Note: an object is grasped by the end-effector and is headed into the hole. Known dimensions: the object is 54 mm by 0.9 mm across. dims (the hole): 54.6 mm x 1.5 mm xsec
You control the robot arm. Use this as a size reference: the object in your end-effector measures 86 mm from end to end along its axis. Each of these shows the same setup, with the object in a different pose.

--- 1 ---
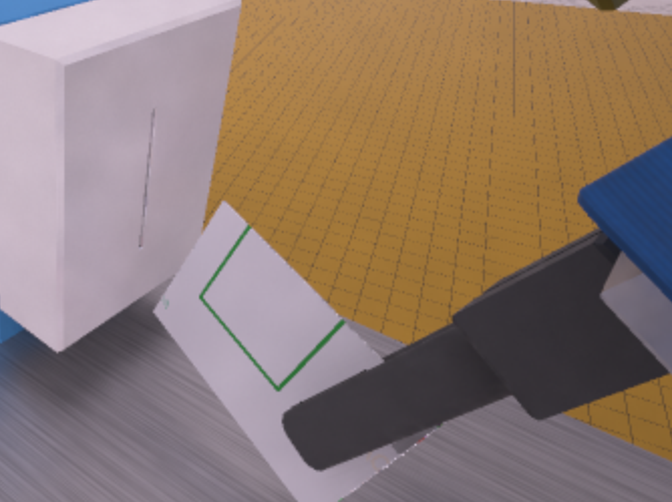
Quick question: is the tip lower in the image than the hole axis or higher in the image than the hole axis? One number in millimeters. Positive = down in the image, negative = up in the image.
17.6
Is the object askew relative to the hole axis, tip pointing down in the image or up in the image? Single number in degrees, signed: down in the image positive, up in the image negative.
-18.8
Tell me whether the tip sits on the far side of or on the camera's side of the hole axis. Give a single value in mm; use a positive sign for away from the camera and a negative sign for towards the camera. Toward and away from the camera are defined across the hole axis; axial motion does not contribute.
15.7
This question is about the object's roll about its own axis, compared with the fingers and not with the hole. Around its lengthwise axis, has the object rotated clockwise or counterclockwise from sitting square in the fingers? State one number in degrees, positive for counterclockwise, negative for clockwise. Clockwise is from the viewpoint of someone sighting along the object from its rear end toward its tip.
7.6

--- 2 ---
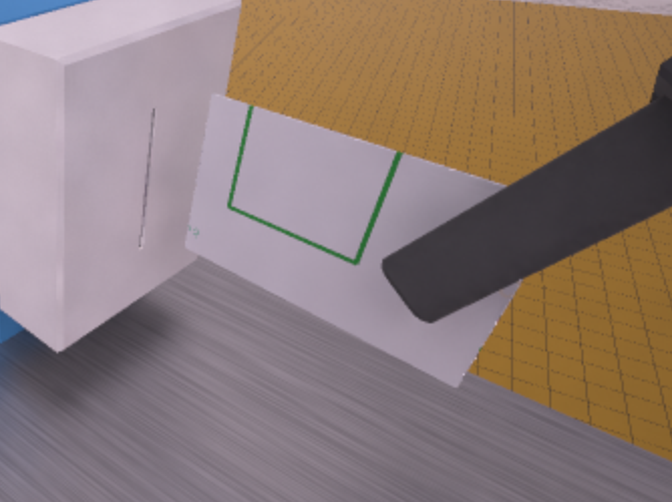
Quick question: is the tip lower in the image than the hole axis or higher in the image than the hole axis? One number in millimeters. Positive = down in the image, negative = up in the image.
-8.8
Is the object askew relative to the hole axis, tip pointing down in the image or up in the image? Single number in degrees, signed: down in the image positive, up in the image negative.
0.0
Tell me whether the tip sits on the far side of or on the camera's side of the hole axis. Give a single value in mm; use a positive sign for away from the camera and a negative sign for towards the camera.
-5.5
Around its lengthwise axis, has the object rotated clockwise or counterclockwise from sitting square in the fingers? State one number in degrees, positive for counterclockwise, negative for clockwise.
21.5

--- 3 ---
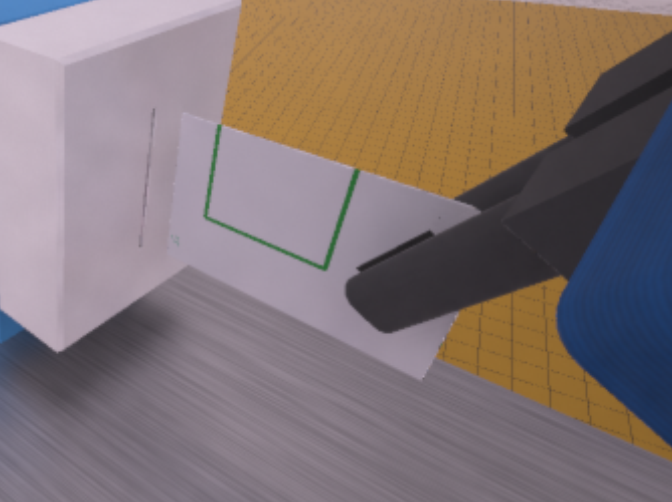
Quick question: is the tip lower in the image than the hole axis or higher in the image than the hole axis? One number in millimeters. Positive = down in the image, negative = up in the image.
-2.2
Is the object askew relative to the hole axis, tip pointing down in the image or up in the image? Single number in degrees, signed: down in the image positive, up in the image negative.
1.5
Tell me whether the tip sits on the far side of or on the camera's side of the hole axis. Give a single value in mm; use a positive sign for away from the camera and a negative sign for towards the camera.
-1.6
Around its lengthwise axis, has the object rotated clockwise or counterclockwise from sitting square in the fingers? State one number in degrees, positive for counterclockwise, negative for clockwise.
-11.9

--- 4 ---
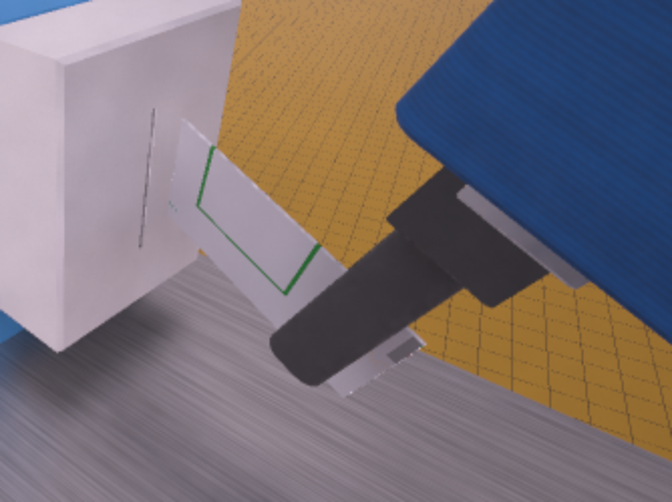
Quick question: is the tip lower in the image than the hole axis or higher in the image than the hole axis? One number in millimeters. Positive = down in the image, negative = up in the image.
-7.6
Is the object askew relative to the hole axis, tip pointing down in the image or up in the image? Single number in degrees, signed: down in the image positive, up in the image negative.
-19.3
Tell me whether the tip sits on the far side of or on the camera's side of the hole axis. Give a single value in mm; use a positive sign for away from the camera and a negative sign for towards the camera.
-1.4
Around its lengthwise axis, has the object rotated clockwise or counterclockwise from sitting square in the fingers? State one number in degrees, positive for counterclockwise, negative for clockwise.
26.0

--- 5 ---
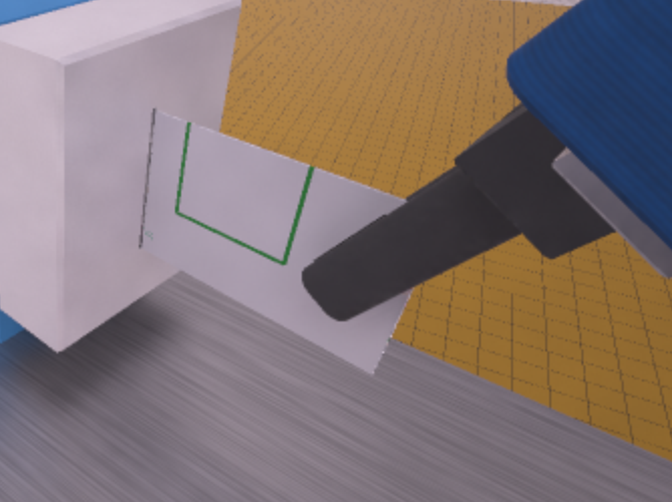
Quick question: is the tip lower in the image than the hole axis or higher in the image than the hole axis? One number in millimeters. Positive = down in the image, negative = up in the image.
0.0
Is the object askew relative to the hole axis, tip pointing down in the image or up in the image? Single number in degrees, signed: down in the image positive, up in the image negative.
0.0
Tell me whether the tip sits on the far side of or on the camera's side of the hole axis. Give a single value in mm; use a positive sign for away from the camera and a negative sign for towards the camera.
0.0
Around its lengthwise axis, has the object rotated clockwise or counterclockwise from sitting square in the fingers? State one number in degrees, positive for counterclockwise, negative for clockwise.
0.0

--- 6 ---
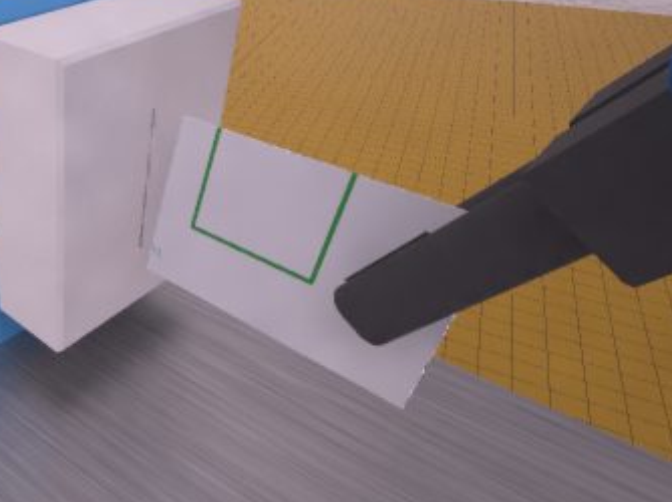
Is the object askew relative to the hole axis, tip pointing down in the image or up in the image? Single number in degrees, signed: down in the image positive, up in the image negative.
0.8
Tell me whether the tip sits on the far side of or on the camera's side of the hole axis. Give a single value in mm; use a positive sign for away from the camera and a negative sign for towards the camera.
-6.1
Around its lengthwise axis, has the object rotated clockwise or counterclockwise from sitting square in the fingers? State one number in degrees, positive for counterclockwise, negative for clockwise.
-11.4

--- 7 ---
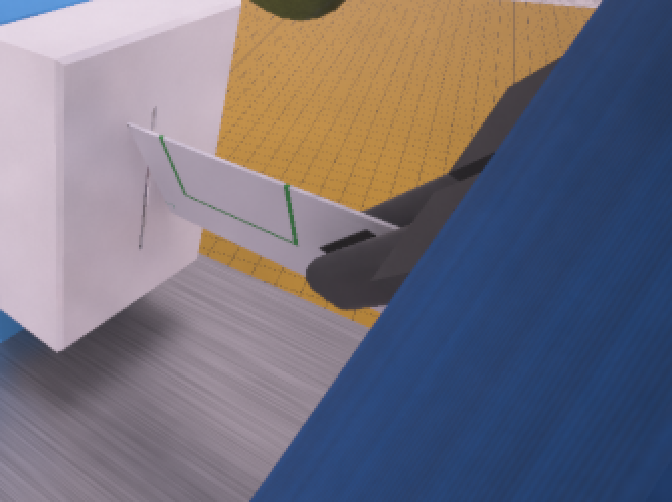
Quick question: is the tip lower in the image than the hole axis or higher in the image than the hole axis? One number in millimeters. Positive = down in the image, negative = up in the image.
-4.4
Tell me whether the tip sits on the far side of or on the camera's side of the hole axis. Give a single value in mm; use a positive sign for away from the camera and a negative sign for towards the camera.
-2.6
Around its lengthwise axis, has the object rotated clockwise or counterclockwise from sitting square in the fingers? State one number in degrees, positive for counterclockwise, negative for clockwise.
0.0

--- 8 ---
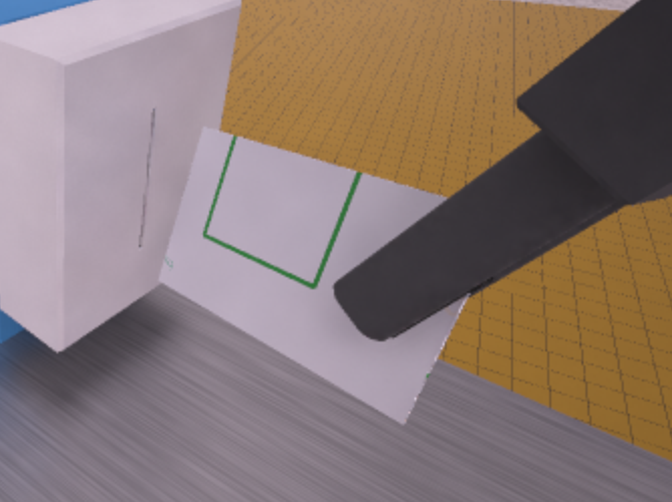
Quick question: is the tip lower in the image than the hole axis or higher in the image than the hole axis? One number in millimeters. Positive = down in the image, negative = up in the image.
2.3
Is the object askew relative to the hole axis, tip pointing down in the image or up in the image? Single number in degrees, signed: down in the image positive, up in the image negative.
1.1
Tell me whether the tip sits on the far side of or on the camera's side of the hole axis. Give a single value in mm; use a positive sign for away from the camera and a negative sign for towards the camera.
1.7
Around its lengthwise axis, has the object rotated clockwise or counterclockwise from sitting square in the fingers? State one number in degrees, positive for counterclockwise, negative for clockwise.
-4.6
